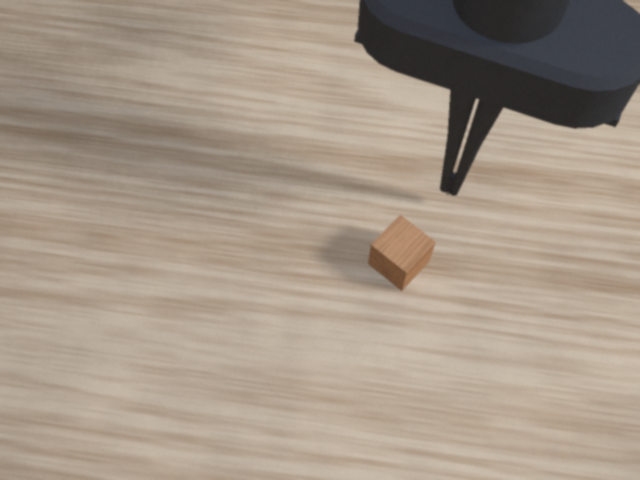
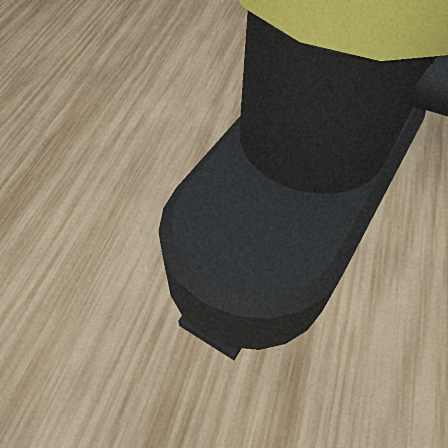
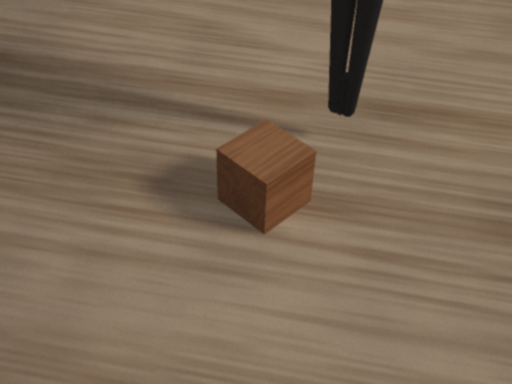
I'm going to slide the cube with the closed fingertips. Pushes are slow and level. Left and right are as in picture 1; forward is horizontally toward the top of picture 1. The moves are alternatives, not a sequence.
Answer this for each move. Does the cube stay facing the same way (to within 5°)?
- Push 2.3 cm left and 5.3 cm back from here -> No.
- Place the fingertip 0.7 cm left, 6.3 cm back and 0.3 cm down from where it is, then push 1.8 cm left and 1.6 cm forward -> Yes.
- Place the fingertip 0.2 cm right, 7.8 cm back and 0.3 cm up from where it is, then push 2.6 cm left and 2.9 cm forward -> Yes.
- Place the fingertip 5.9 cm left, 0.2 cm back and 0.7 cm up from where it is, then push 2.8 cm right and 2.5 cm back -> No.
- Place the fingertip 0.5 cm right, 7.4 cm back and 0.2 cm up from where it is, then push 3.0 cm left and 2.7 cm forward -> Yes.
